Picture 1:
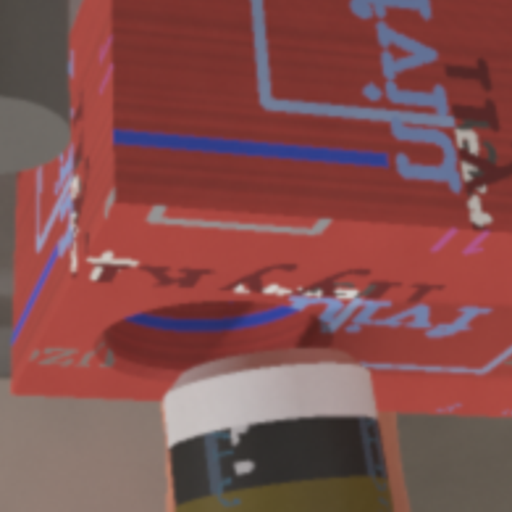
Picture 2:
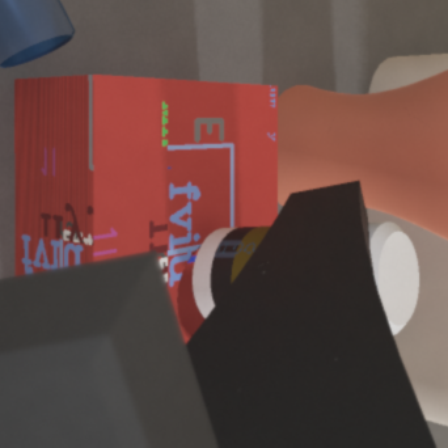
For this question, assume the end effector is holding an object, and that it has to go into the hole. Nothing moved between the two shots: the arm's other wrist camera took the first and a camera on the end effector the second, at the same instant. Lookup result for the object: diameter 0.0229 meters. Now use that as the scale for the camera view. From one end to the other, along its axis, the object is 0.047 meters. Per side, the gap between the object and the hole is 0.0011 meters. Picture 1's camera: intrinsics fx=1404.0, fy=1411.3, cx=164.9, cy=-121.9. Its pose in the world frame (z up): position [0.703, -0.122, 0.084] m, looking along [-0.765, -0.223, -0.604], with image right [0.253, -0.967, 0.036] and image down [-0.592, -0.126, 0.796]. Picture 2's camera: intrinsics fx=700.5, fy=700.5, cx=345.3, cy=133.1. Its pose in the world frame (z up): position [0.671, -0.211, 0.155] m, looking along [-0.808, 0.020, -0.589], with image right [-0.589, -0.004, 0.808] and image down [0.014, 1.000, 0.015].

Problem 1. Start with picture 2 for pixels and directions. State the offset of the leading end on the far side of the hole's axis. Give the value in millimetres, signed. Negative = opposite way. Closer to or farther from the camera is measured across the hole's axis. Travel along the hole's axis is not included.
-5
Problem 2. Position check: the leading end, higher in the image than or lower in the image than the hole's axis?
higher
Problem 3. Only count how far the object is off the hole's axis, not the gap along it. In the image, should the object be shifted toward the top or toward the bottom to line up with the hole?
Toward the bottom
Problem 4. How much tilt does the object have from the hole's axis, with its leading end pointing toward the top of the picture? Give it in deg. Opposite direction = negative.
-8
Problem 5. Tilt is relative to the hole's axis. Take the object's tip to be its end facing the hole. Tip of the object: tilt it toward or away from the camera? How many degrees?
Away, 4°
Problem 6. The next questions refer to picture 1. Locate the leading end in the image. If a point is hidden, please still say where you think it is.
(263, 368)
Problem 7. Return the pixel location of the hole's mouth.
(213, 344)
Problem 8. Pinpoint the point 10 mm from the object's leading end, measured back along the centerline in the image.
(277, 465)
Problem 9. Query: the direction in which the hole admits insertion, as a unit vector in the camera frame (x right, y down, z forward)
[-0.04, -0.80, 0.60]
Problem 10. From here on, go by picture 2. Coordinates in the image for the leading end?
(219, 276)
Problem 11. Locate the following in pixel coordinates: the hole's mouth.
(220, 290)
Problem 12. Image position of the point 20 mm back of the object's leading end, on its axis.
(288, 277)
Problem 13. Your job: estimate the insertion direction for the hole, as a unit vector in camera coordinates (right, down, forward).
[-0.81, -0.02, 0.59]
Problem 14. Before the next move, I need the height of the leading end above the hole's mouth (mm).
4
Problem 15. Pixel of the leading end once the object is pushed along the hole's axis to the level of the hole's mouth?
(209, 274)
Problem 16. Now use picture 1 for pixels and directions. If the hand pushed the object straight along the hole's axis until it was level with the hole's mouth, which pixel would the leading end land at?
(261, 336)
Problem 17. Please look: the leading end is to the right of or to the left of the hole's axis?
right
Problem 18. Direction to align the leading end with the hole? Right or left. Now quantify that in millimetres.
5 mm left
